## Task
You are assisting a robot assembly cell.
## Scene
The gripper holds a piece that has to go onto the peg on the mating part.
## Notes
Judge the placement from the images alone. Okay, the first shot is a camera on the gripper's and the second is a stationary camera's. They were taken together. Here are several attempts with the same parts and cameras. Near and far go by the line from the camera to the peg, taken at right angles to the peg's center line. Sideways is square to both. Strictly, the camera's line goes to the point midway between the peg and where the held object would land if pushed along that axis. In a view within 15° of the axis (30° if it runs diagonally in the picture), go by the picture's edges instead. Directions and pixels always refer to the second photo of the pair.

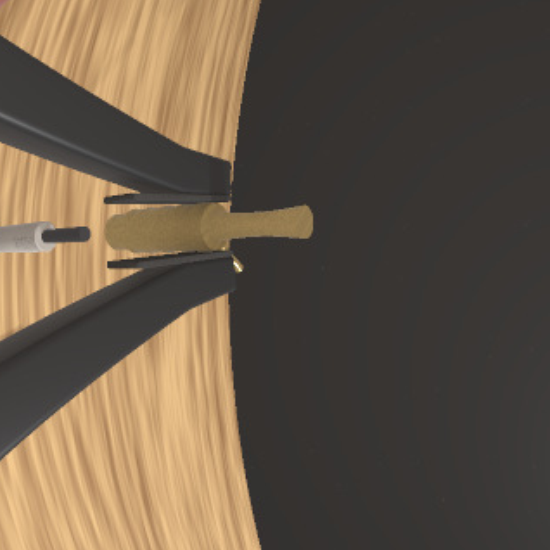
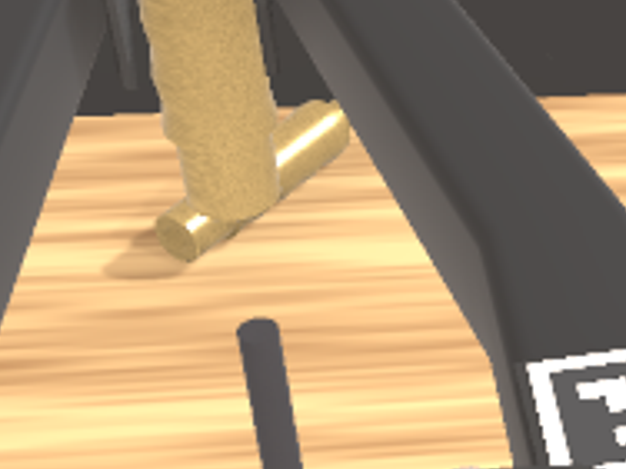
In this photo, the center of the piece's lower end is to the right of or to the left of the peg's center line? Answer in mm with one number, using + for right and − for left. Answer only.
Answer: 0
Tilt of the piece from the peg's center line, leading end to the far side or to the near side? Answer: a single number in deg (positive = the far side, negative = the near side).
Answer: 0
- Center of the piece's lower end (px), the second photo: (234, 195)

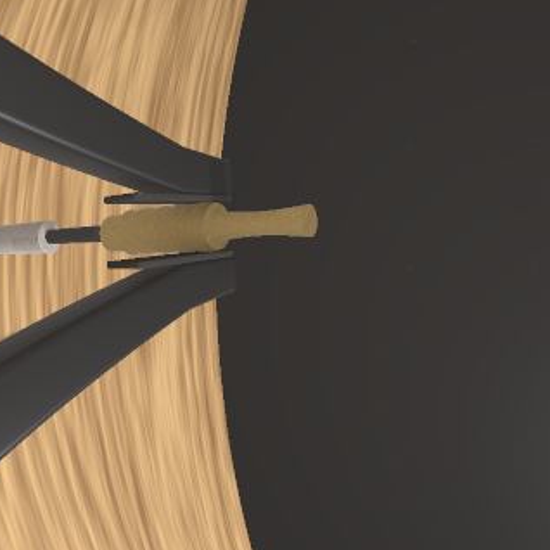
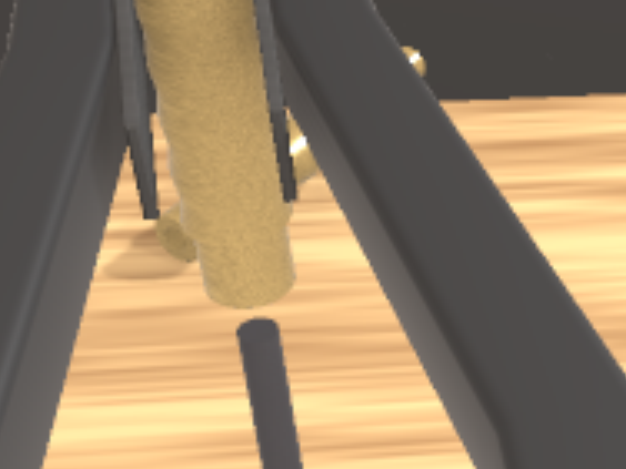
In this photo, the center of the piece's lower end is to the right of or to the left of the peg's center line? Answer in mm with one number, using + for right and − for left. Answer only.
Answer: 0
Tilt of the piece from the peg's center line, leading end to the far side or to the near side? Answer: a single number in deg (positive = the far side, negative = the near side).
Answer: +1
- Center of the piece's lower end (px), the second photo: (250, 282)

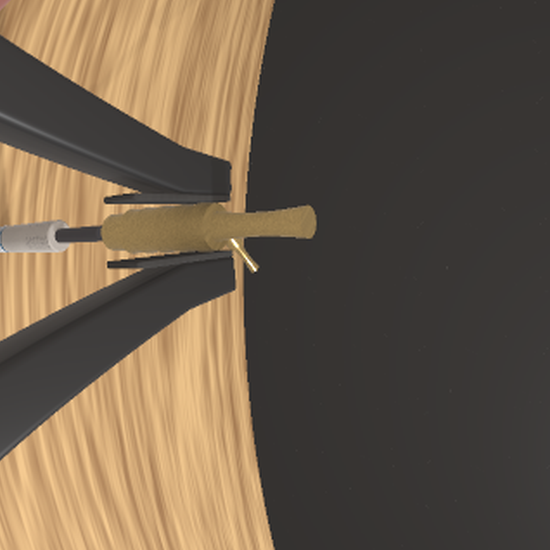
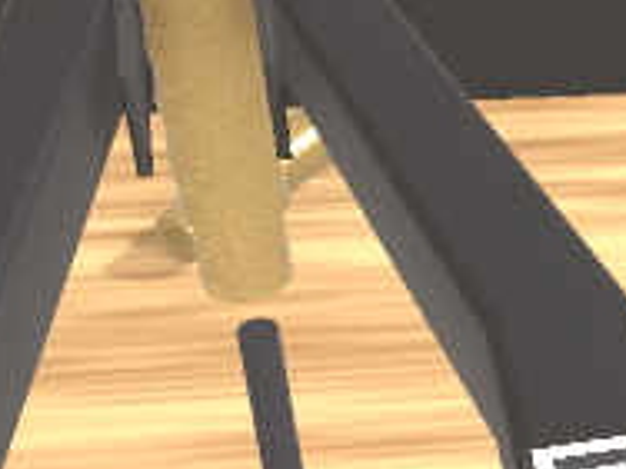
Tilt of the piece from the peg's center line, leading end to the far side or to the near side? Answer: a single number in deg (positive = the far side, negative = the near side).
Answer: -3
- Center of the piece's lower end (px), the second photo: (247, 277)

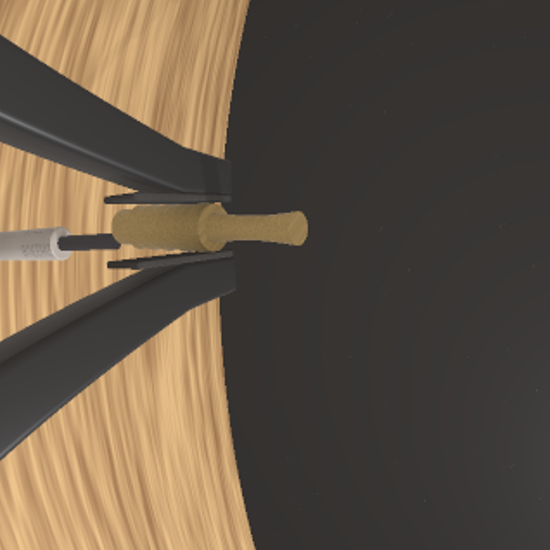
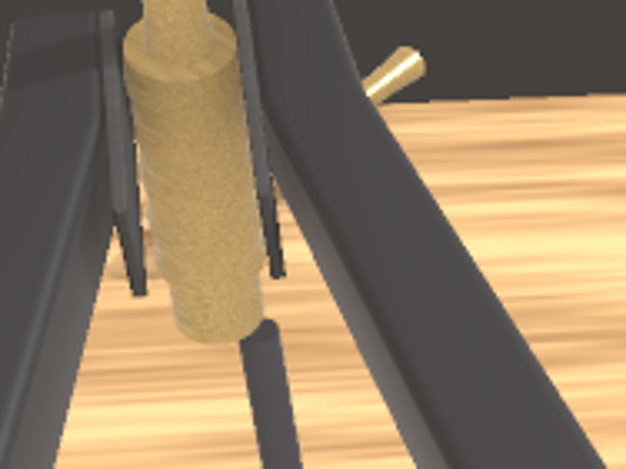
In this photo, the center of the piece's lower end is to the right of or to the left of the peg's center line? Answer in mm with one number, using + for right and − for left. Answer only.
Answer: -4
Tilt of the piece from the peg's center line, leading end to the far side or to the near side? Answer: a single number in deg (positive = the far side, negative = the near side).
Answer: +11
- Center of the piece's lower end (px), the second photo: (219, 313)
